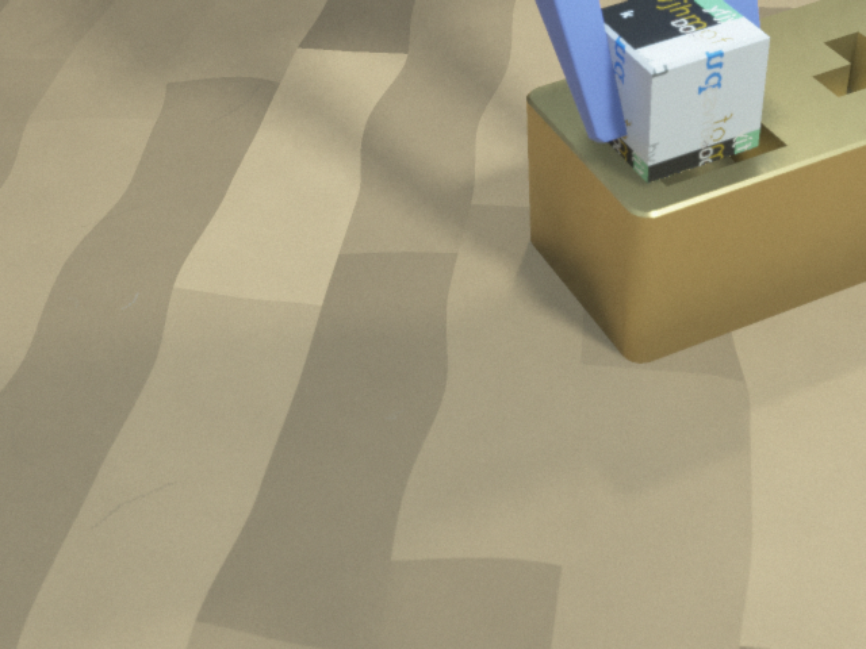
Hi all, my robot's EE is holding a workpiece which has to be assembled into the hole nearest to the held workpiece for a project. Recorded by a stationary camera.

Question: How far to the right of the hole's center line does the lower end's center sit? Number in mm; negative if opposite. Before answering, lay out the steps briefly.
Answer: Lower end at (669,135), hole at (690,130)
Gap along the axis ≈ 0.7 mm
Pushed straight in, it lands at (669,138)
Its miss has a component of 20.4 px to the left
Scale that way ≈ 4.74 px/mm
Offset = 20.4 / 4.74 = 4.3 mm
So: -4.3
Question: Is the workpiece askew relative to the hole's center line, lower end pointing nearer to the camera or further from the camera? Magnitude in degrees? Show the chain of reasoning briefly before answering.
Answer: Lower end at (669,135)
20 mm back along its center line: (674,54)
If it were straight, that would be at (674,54)
The difference has a component of 0.0 px nearer to the camera
At about 2.61 px/mm, that's 0.0 / 2.61 = 0.0 mm
Its tail end leans asin(0.0 / 20) = 0° that way
So: 0 degrees
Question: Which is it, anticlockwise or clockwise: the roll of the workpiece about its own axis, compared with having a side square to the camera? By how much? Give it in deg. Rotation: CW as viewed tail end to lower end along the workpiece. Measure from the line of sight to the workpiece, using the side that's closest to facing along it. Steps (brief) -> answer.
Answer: Across its lower end, its midline runs from (618,152) to (719,119)
Square to the camera, that would run from (611,133) to (729,137)
So it's rolled about 33° anticlockwise
So: Anticlockwise, 33 degrees
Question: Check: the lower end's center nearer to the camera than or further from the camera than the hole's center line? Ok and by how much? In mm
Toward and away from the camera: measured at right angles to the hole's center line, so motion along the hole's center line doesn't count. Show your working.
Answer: Lower end at (669,135), hole at (690,130)
Gap along the axis ≈ 0.7 mm
Pushed straight in, it lands at (669,138)
Its miss has a component of 8.5 px nearer to the camera
Scale that way ≈ 2.68 px/mm
Offset = 8.5 / 2.68 = 3.2 mm
So: Nearer, 3.2 mm
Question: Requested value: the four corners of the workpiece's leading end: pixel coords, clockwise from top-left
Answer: (590,123), (689,91), (752,148), (648,183)
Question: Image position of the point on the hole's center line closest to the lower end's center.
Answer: (690,127)
